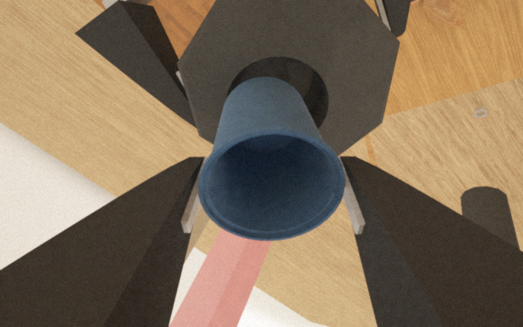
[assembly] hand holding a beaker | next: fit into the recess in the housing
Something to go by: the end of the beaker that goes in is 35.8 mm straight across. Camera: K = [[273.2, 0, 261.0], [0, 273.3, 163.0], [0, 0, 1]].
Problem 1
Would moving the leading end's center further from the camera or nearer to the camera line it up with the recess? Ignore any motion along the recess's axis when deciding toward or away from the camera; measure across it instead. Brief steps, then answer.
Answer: Leading end at x=264, y=118, recess at x=277, y=108
Gap along the axis ≈ 2.6 mm
Pushed straight in, it lands at x=264, y=114
Its miss has a component of 6.7 px further from the camera
Scale that way ≈ 2.03 px/mm
Offset = 6.7 / 2.03 = 3.3 mm
Answer: Nearer

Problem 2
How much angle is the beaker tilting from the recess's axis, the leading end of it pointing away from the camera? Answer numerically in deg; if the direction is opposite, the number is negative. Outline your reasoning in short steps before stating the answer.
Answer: Leading end at x=264, y=118
30 mm back along its center line: x=268, y=158
If it were straight, that would be at x=263, y=164
The difference has a component of 5.8 px nearer to the camera
At about 2.21 px/mm, that's 5.8 / 2.21 = 2.6 mm
Its tail end leans asin(2.6 / 30) = 5° that way, so its leading end points further from the camera
Answer: 5

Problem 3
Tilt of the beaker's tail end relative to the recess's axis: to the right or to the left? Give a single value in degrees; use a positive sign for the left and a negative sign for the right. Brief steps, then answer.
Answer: Leading end at x=264, y=118
30 mm back along its center line: x=268, y=158
If it were straight, that would be at x=263, y=164
The difference has a component of 5.5 px to the right
At about 2.91 px/mm, that's 5.5 / 2.91 = 1.9 mm
Its tail end leans asin(1.9 / 30) = 4° that way, so its leading end points to the left
Answer: -4

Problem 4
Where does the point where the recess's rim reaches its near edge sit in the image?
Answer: x=277, y=56

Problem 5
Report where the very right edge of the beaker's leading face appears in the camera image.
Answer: x=305, y=116

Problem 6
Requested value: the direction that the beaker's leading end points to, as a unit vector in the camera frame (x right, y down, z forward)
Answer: [-0.04, -0.59, 0.81]
